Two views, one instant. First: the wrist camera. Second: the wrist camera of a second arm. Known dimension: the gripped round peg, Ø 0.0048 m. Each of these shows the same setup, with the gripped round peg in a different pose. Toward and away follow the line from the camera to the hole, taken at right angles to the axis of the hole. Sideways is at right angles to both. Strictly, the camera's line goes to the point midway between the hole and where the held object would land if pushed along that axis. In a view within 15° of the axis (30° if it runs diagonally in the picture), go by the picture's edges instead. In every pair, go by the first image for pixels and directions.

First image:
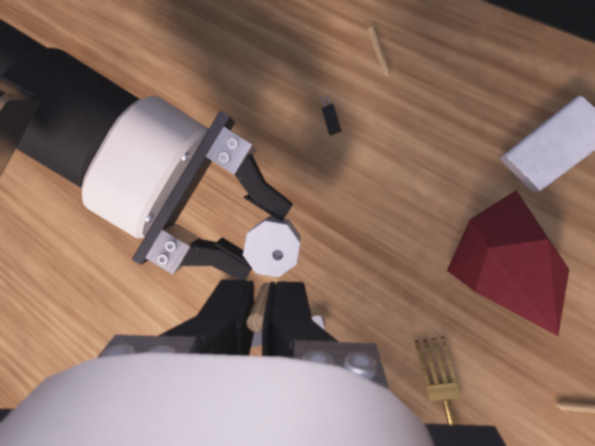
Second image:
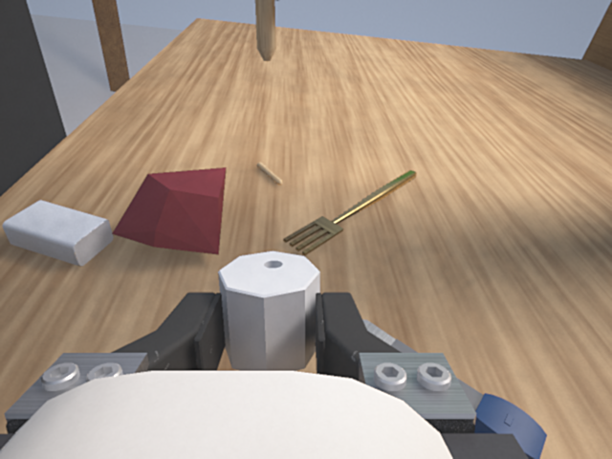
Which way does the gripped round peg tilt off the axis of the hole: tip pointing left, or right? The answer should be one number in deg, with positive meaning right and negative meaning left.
0

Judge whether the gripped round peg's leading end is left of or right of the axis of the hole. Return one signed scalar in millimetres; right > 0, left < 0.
0

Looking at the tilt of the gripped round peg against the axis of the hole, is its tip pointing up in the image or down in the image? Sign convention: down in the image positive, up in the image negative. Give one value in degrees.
0

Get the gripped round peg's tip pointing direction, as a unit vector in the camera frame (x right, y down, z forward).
[0.01, -0.12, 0.99]

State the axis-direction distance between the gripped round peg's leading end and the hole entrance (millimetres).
56

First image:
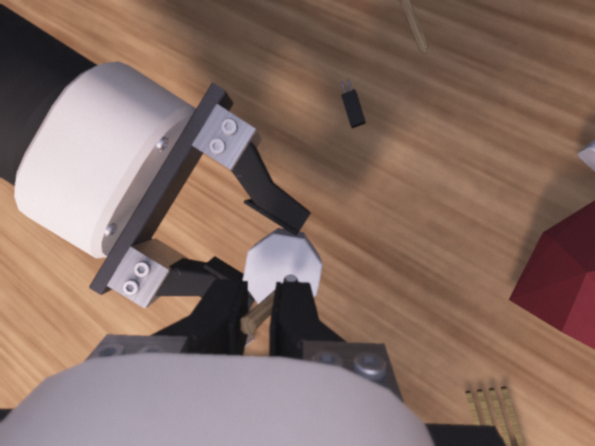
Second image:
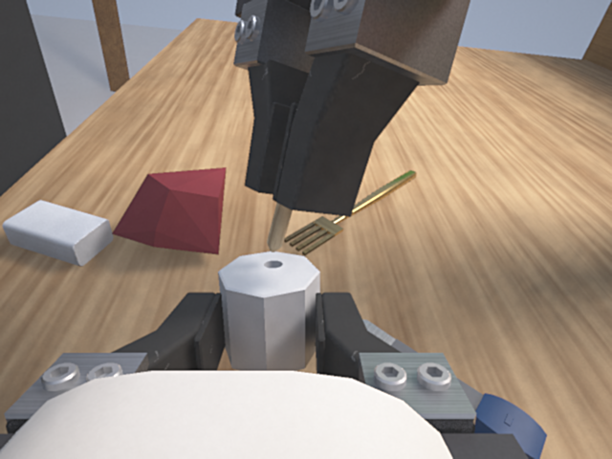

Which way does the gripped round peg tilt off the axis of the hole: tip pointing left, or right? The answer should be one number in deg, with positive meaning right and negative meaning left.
19

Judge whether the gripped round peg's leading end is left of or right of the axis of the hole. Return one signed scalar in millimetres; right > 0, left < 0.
0

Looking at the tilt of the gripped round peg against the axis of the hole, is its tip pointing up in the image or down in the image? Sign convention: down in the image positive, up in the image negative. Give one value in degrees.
-6

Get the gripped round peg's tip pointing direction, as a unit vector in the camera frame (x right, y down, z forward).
[0.33, -0.17, 0.93]

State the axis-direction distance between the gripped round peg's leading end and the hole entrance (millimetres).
4

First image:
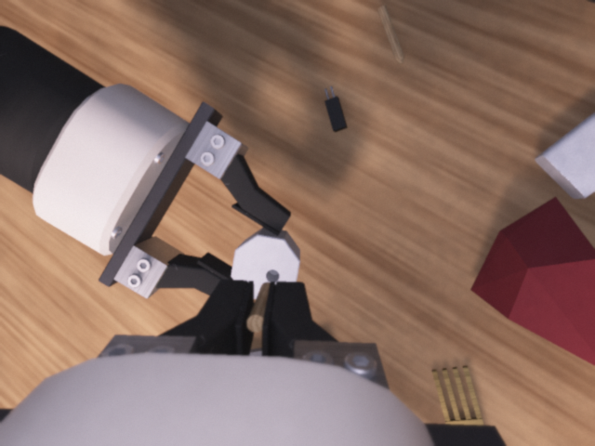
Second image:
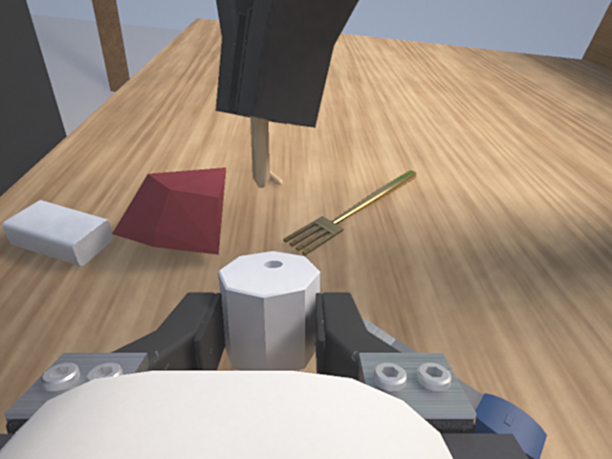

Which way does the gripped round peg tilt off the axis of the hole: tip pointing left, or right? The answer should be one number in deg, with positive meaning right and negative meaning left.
0

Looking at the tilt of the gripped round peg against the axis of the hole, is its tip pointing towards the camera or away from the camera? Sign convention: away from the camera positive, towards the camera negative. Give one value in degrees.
-1

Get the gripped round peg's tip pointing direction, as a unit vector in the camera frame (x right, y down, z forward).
[0.02, -0.13, 0.99]

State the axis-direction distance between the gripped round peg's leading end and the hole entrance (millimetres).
24

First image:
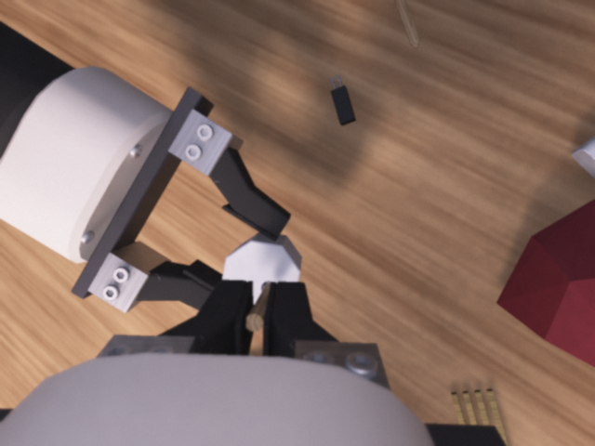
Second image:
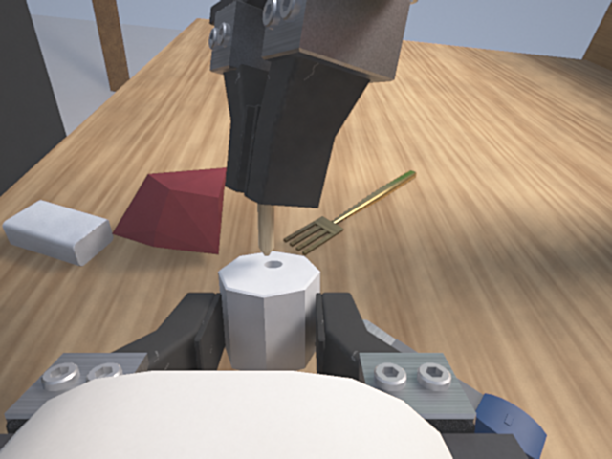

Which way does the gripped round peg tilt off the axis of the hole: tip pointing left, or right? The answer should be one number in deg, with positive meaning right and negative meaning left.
2

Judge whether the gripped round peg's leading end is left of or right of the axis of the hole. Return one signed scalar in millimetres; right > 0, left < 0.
1

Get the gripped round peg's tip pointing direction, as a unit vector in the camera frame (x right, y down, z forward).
[0.07, -0.11, 0.99]

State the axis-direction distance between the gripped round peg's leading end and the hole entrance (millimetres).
3

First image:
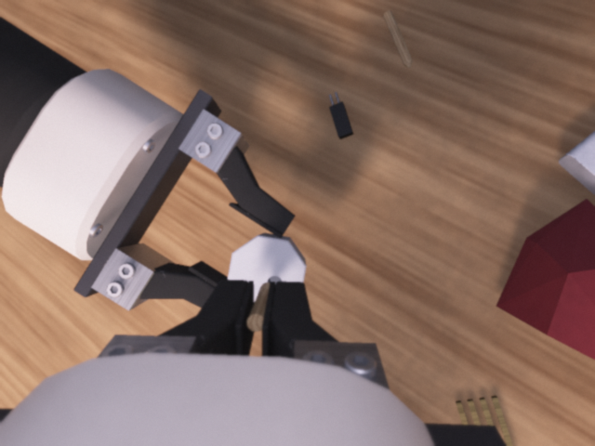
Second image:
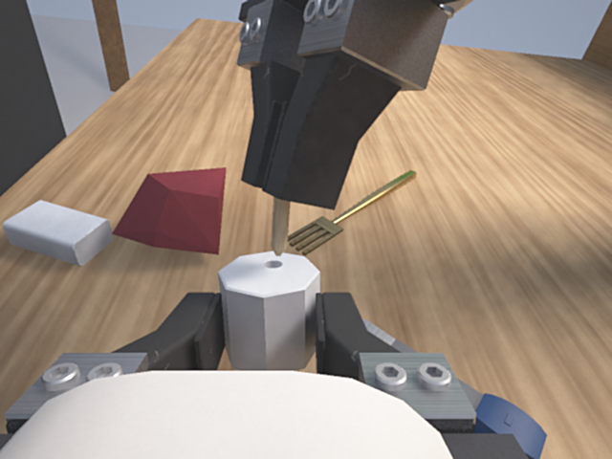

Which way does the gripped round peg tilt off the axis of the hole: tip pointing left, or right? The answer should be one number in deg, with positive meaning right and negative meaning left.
0

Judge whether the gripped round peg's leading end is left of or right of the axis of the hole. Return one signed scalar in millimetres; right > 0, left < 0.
-2

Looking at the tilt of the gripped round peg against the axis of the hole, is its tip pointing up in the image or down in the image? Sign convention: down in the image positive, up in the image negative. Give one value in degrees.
-6

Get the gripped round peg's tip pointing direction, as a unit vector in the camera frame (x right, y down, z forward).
[0.01, -0.12, 0.99]

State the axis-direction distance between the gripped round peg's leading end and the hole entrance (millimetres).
4

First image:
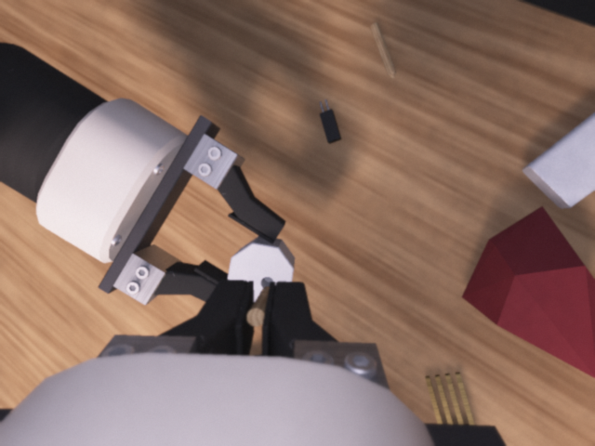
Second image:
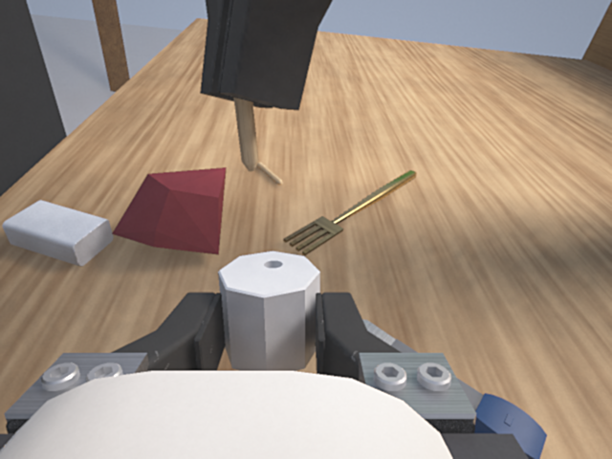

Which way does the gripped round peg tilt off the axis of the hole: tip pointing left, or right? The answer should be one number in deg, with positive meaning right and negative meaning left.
0

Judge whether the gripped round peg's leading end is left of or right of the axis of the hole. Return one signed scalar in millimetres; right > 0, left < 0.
3

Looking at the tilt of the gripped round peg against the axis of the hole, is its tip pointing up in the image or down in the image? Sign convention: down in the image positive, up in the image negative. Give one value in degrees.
4

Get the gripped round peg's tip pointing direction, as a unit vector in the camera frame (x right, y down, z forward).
[0.02, -0.02, 1.00]

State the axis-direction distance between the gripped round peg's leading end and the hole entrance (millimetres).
28
